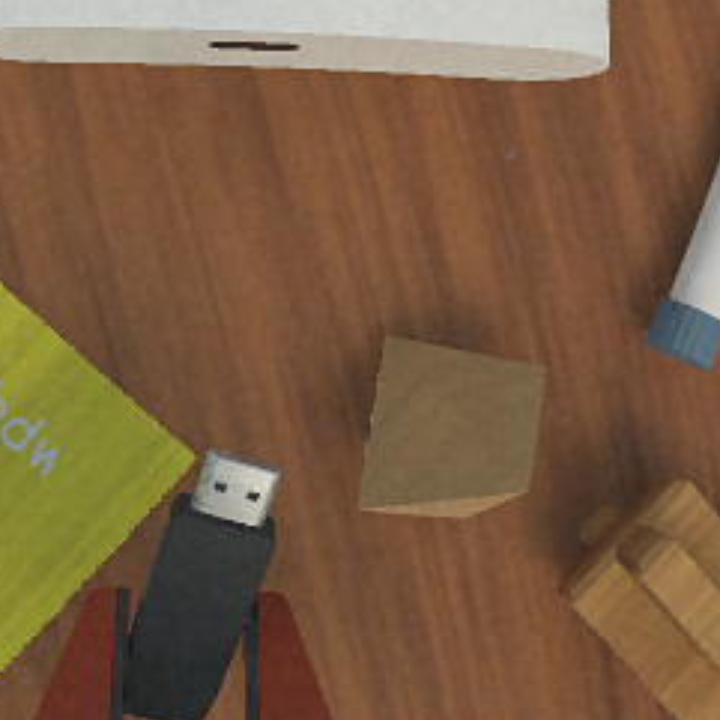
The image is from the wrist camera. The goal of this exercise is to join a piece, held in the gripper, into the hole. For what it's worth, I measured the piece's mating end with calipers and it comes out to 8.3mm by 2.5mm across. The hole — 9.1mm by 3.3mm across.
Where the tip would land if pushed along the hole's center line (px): (255, 44)
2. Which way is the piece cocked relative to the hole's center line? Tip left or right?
Right
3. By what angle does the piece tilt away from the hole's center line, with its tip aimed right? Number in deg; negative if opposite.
16
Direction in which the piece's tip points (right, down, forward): [0.28, -0.92, -0.29]
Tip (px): (245, 460)
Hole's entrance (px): (253, 45)
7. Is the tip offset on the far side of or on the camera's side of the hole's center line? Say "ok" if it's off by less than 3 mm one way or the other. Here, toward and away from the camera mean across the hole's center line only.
ok
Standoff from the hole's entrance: 44.6 mm
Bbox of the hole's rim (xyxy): [212, 42, 295, 49]
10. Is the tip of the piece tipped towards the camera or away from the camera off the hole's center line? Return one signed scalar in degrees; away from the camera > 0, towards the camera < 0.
-14
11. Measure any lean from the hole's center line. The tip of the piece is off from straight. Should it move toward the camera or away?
away
